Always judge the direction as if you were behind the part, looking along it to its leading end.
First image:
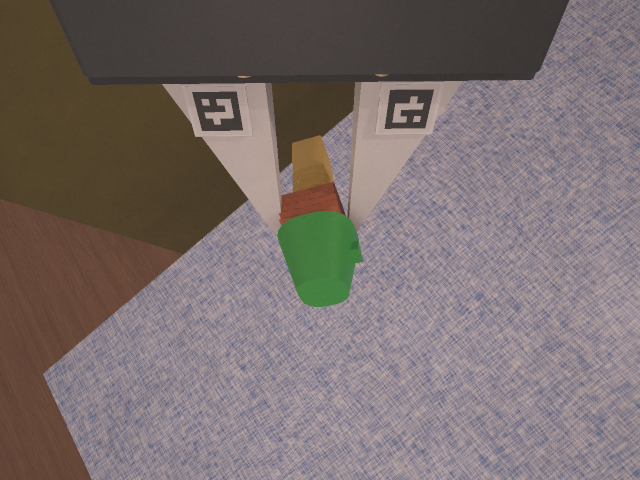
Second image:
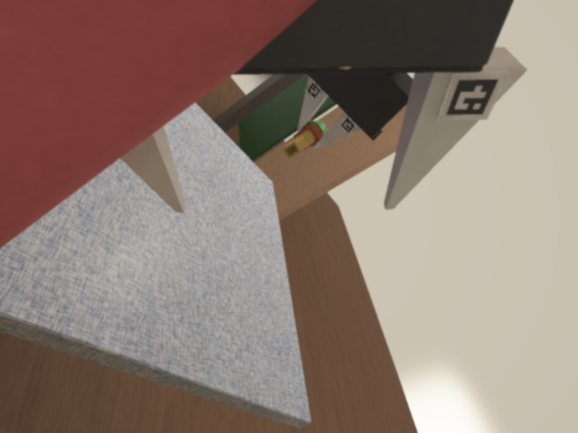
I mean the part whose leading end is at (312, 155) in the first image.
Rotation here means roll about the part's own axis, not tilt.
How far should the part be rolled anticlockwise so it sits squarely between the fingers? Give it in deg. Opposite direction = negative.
-16

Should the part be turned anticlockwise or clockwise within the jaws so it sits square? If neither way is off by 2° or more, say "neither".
clockwise

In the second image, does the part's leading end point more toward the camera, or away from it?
toward
